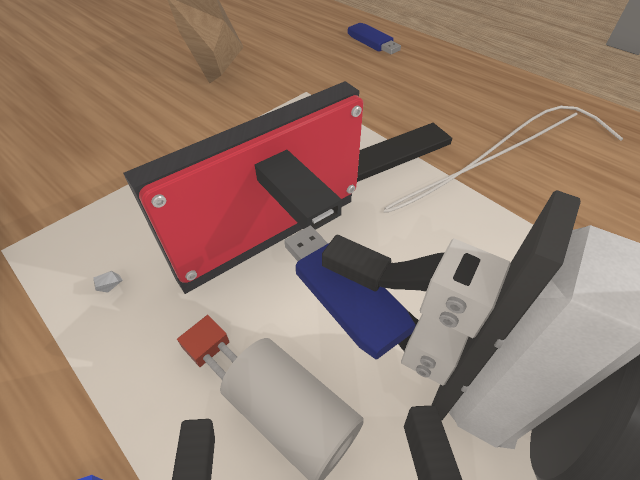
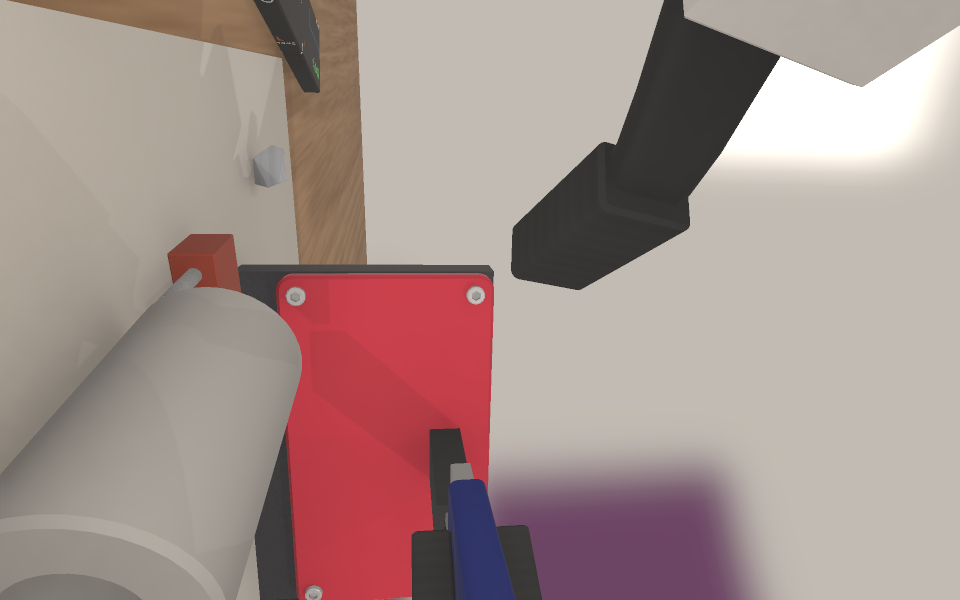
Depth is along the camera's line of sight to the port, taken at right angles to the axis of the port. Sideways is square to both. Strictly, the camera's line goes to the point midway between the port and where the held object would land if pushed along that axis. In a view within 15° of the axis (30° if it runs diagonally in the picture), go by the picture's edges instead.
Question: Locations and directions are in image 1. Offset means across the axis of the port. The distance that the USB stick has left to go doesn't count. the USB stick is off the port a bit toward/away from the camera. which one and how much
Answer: toward, 7 mm
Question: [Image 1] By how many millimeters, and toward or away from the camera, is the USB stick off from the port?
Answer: 7 mm toward the camera.
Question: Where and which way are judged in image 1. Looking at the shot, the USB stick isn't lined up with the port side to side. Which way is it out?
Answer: Left
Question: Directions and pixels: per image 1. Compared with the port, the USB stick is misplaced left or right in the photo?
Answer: Left
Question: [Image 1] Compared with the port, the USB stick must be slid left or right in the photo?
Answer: Right
